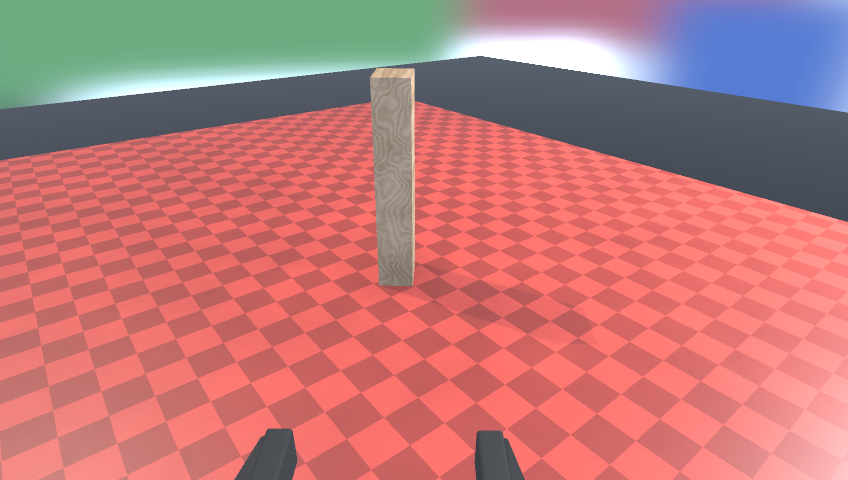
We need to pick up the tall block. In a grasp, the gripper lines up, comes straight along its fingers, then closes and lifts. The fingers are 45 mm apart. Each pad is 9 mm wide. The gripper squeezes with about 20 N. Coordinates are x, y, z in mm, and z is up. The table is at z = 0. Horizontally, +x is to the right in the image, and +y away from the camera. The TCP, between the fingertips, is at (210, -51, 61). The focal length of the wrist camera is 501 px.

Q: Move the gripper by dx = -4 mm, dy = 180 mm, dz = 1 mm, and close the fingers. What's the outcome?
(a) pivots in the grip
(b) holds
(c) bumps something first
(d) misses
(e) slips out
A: b
